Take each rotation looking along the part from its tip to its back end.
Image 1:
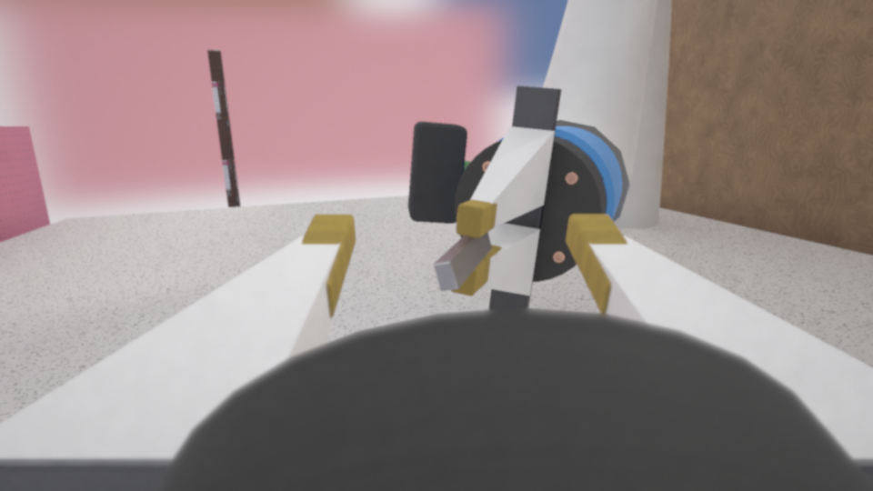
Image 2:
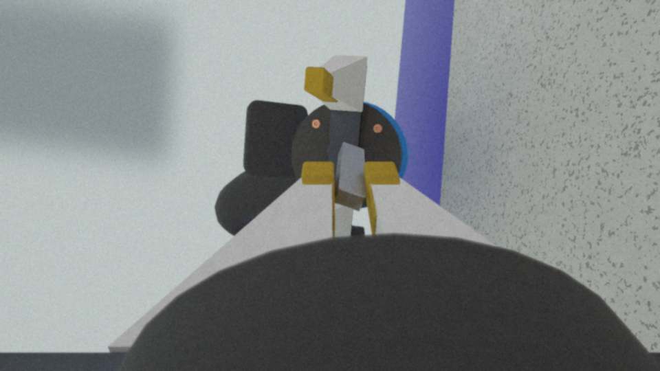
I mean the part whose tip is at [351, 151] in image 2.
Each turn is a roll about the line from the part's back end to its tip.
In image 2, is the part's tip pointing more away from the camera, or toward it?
Away
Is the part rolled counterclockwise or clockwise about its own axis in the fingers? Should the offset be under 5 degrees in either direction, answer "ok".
Counterclockwise
